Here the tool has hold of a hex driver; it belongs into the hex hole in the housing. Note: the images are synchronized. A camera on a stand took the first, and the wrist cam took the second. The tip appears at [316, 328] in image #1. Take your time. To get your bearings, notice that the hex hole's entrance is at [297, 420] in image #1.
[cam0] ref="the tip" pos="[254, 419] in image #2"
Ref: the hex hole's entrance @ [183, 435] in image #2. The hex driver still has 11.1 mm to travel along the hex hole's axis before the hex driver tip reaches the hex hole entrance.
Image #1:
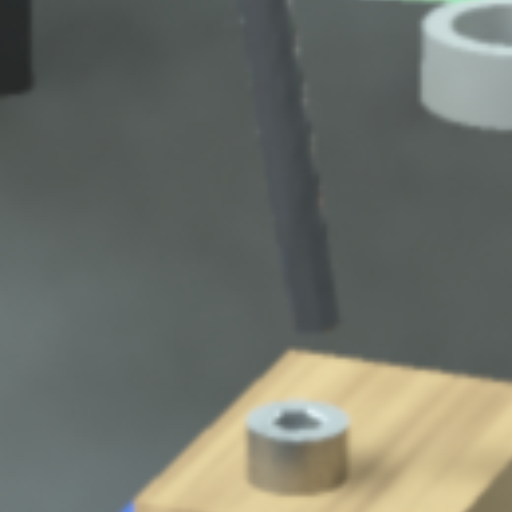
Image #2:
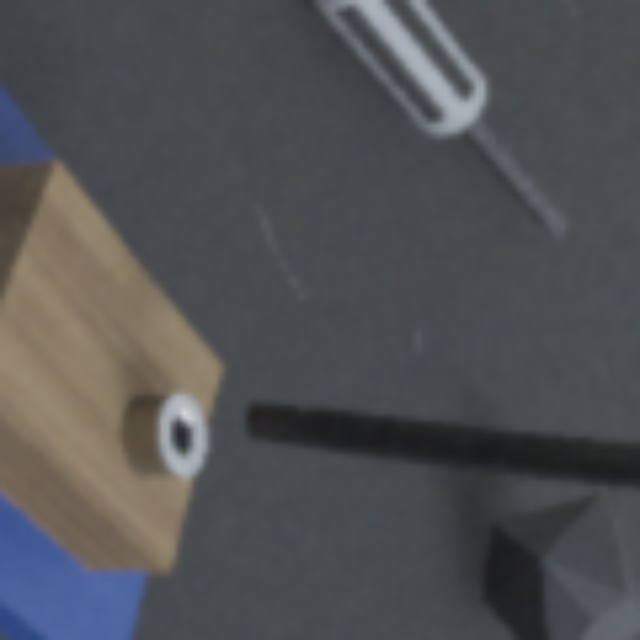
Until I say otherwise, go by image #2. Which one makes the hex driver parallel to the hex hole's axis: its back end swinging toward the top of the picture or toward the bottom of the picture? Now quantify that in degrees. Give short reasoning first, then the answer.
Tip at [254, 419]
50 mm back along its center line: [589, 461]
If it were straight, that would be at [604, 399]
The difference has a component of 60.0 px toward the bottom of the picture
At about 8.28 px/mm, that's 60.0 / 8.28 = 7.2 mm
Its back end leans asin(7.2 / 50) = 8° that way, so its tip points toward the top of the picture
Answer: up, 8 deg

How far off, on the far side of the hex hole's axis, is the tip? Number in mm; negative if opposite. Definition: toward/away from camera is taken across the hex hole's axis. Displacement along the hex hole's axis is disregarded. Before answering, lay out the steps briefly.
Image #2: tip at [254, 419], hex hole at [183, 435]
Image #1: tip at [316, 328], hex hole at [297, 420]
Let g be the gap along the axis, d the offset away from image #2's camera, and s the offset downward in image #2
s ≈ -1.7 mm
In image #2 it looks 9.9 mm out along the axis: 0.83 g + 0.56 d = 9.9
In image #1 it looks 9.9 mm out along the axis: 0.92 g - 0.38 d - 0.08 s = 9.9
Solving: g = 11.1 mm, d = 1.2 mm
Answer: 1.2

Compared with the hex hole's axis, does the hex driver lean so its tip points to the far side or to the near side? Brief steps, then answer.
If it were straight, the hex driver would be seen about 59° from end-on
It's seen about 53° from end-on
Its back end leans 59 - 53 = 6° to the near side, so its tip points to the far side
Answer: far side
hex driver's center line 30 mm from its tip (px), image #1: [273, 58]
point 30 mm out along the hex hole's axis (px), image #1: [300, 158]
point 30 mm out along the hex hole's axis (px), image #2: [375, 427]
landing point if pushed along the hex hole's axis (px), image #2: [187, 422]
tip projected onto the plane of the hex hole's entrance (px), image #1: [315, 423]
